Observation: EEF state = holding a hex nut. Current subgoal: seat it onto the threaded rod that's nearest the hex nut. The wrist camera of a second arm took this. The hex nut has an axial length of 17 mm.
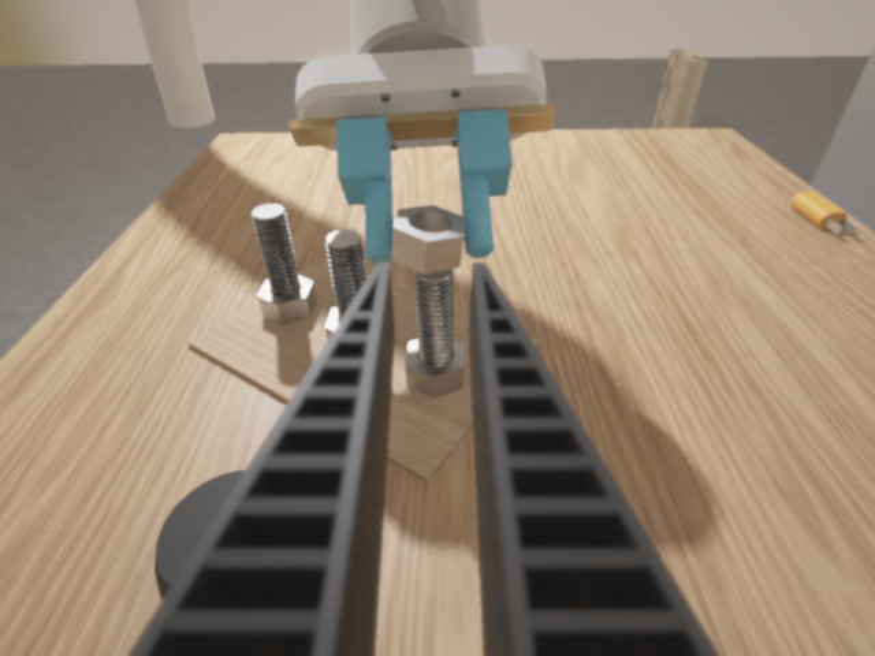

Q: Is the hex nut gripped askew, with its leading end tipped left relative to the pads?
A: yes

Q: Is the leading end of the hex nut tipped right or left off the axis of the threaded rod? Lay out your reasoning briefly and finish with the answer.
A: Leading end at (427, 254)
10 mm back along its center line: (429, 235)
If it were straight, that would be at (426, 235)
The difference has a component of 2.3 px right
At about 2.14 px/mm, that's 2.3 / 2.14 = 1.1 mm
Its back end leans asin(1.1 / 10) = 6° that way, so its leading end points left
=> left

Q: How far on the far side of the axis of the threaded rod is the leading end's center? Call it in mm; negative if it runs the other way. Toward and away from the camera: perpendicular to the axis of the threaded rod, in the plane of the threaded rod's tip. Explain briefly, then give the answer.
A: Leading end at (427, 254), threaded rod at (434, 269)
Gap along the axis ≈ 8.7 mm
Pushed straight on, it lands at (427, 269)
Its miss has a component of 0.3 px away from the camera
Scale that way ≈ 1.09 px/mm
Offset = 0.3 / 1.09 = 0.3 mm
=> 0.3
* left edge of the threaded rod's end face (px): (415, 269)
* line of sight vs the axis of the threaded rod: 58 deg
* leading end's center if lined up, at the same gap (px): (434, 254)
